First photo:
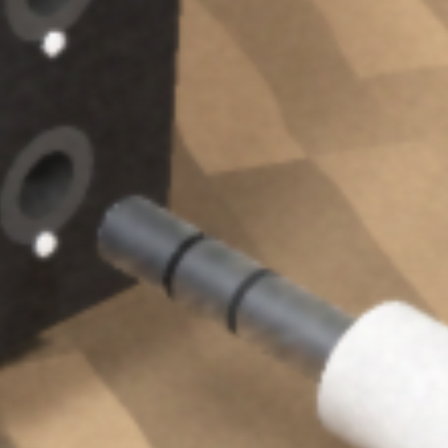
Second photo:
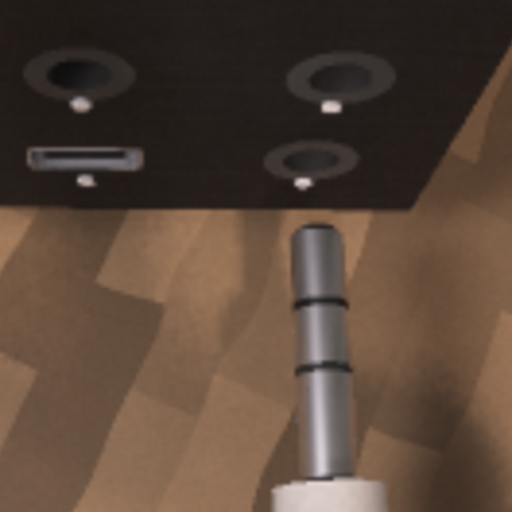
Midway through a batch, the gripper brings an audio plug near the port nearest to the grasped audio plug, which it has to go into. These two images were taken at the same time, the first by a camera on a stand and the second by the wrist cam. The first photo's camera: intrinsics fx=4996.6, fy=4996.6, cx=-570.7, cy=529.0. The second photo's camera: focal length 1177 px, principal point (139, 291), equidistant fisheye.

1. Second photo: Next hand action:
It's lined up and straight, so guide it straight in.
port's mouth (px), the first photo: (45, 185)
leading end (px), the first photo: (116, 224)
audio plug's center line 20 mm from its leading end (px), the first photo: (283, 320)
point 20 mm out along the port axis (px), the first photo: (207, 279)
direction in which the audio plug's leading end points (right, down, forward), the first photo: [-0.62, -0.44, 0.65]
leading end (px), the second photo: (315, 229)
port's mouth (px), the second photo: (310, 161)
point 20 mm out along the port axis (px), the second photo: (319, 323)
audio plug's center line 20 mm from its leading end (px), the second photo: (325, 399)
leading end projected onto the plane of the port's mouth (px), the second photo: (312, 160)
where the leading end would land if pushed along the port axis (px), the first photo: (46, 184)
